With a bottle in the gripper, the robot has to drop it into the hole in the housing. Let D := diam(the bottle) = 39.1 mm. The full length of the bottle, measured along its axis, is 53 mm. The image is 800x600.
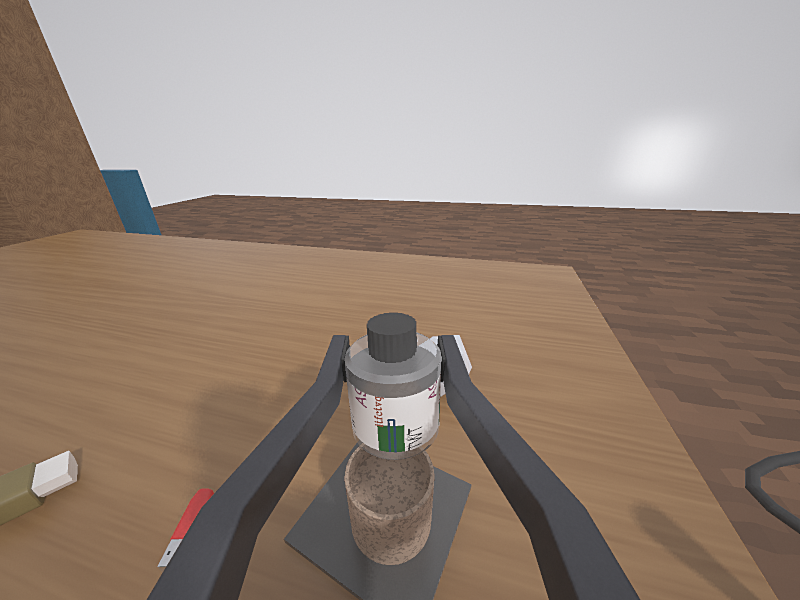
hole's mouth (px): [389, 471]
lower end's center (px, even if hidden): [395, 426]
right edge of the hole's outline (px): [430, 469]
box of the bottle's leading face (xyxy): [357, 400, 434, 458]
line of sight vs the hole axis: 33.8°
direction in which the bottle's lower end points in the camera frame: [0.03, 0.92, 0.39]
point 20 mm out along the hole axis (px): [388, 444]
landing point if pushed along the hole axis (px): [396, 470]
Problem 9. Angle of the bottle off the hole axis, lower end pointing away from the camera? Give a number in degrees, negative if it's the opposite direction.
-4.8
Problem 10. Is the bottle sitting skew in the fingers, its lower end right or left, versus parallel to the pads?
right
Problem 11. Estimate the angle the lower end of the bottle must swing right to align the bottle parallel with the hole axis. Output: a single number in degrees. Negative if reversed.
-0.9
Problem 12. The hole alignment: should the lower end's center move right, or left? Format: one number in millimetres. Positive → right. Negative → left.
-4
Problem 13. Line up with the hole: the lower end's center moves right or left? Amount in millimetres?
4 mm left
